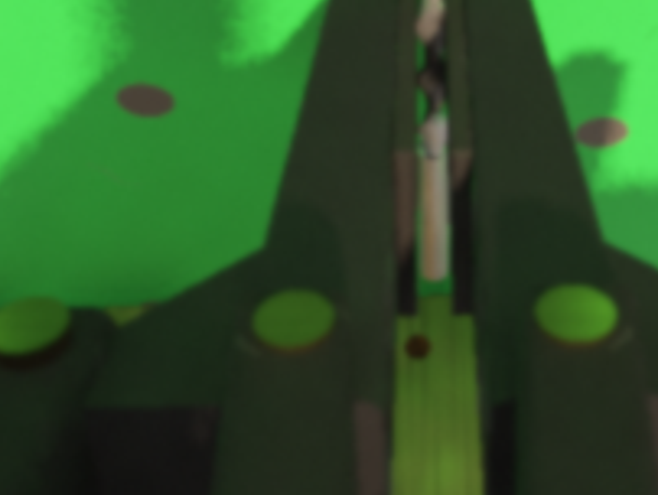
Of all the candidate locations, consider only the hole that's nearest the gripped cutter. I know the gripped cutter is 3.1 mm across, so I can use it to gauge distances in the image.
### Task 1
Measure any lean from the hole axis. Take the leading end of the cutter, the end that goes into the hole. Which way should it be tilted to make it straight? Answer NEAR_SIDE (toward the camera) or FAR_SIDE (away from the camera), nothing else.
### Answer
FAR_SIDE
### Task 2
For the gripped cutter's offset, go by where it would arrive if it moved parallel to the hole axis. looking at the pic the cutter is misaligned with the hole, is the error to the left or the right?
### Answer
to the right
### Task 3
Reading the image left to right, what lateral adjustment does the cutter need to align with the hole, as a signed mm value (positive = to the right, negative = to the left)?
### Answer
-3.0 mm
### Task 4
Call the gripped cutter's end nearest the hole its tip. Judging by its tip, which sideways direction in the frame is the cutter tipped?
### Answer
Left
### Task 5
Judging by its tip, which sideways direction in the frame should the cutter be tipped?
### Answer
Right
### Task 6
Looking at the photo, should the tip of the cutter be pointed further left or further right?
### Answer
It should be pointed further right.
